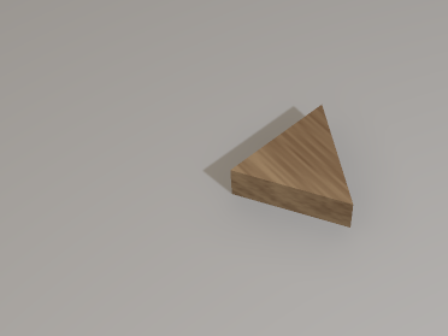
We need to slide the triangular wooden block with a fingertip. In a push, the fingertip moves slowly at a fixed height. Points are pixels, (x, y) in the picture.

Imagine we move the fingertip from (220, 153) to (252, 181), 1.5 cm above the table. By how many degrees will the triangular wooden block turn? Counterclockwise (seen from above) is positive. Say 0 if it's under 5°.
14
